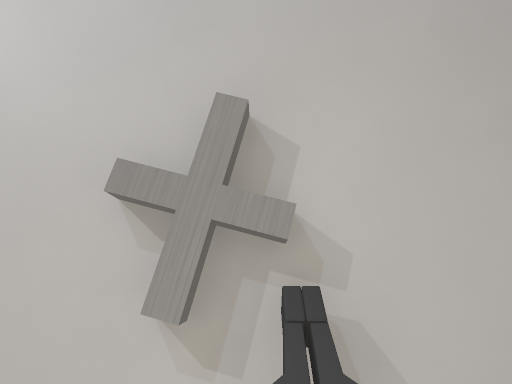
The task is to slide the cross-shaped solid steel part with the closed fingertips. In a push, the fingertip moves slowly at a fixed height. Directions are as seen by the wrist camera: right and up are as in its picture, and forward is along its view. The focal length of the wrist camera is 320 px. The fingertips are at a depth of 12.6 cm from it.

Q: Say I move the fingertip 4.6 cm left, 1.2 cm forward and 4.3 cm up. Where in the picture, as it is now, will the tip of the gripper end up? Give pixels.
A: (189, 190)

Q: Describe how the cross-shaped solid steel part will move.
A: It slides along with almost no turn.

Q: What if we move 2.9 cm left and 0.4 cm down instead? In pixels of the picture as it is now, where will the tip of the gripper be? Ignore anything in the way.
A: (226, 309)

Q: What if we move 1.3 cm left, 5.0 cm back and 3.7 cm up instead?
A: (273, 213)
